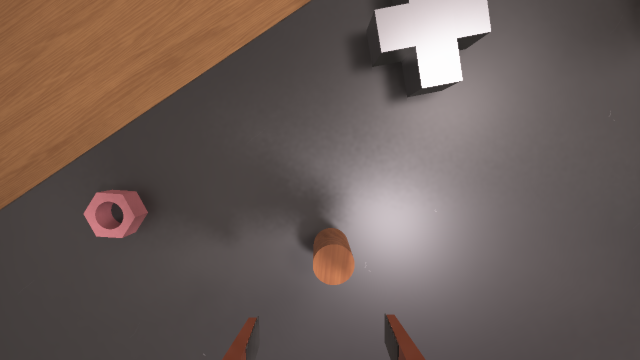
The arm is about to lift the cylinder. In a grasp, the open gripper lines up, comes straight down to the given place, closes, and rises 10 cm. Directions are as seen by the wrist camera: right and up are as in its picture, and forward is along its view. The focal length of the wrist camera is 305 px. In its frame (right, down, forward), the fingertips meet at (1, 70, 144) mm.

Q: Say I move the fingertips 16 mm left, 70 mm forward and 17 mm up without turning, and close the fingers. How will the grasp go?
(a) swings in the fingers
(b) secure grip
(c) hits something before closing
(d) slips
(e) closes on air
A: c
